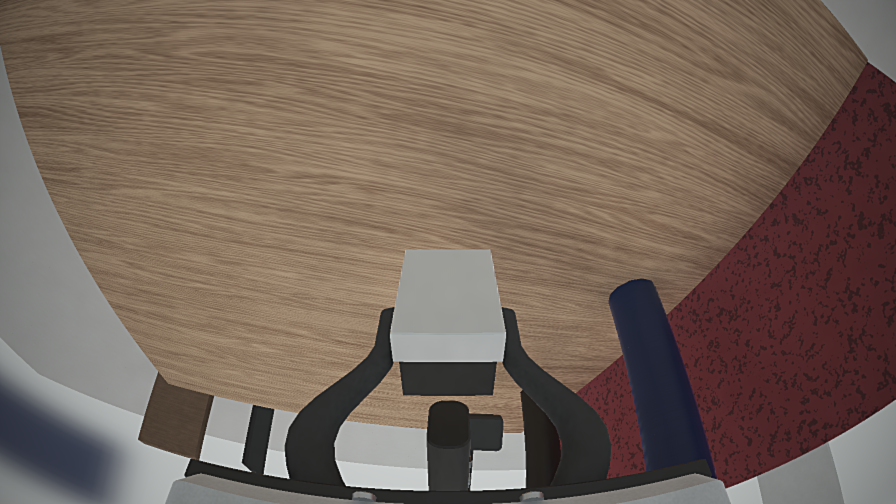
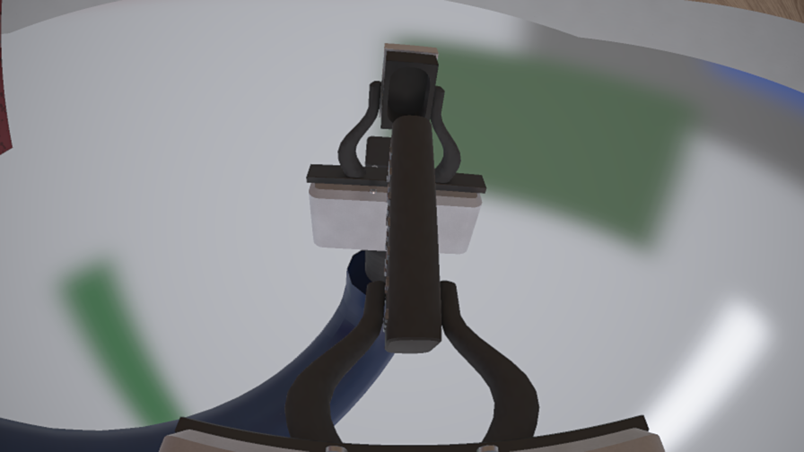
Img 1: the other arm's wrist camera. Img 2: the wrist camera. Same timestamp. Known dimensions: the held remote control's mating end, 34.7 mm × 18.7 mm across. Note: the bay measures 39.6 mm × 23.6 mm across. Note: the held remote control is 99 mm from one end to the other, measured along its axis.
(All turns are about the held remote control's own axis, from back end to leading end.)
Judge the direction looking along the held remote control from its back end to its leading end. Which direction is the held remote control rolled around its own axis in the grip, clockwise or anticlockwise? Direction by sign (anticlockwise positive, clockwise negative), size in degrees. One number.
-7
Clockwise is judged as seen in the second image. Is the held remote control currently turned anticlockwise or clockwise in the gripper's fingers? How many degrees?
Clockwise, 7°
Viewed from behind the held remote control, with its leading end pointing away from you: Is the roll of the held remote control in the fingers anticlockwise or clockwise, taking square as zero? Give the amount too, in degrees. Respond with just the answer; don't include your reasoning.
Clockwise, 7°
